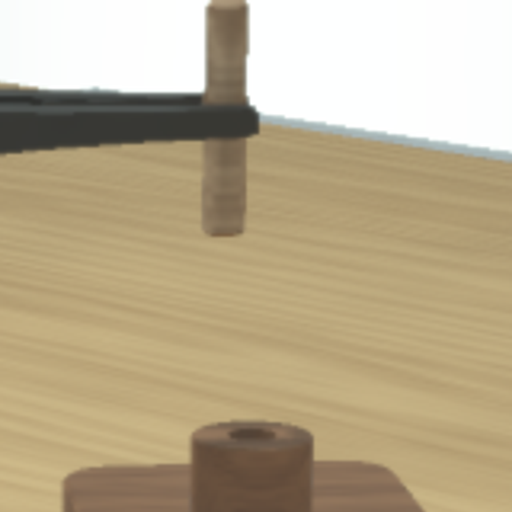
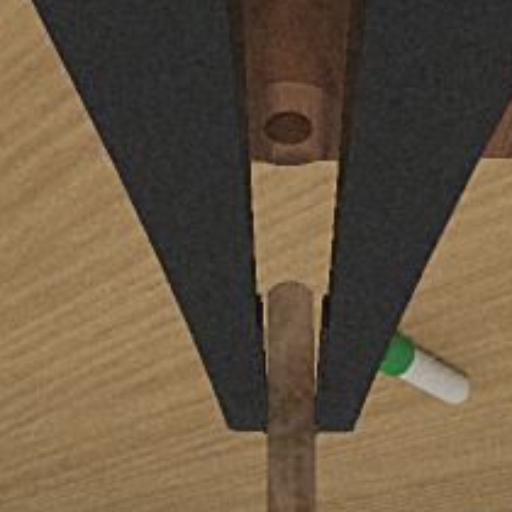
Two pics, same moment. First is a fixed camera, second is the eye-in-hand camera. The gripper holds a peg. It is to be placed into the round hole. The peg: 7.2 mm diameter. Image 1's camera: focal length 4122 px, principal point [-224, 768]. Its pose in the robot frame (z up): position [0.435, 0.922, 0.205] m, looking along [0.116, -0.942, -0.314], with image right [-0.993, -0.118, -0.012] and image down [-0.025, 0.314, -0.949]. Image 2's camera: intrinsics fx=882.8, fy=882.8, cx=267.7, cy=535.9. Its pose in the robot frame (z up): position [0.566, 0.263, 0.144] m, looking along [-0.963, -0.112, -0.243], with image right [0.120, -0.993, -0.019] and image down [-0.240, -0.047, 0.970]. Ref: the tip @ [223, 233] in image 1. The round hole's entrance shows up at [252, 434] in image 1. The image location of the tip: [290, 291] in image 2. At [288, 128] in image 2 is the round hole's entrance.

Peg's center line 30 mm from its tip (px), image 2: [291, 476]
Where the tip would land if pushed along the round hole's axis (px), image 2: [292, 105]
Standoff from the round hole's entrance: 34 mm

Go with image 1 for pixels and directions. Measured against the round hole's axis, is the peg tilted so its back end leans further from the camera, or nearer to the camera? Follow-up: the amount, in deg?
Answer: Further, 1 degree

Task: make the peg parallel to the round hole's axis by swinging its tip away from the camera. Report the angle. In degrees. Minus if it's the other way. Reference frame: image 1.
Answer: +1
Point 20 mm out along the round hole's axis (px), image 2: [286, 232]
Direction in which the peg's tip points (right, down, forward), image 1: [0.01, 0.95, 0.30]
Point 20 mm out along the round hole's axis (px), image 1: [255, 317]
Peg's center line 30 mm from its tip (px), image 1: [226, 50]
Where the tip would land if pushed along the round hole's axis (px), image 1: [218, 434]

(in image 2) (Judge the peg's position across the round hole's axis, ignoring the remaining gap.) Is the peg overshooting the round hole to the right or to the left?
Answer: right
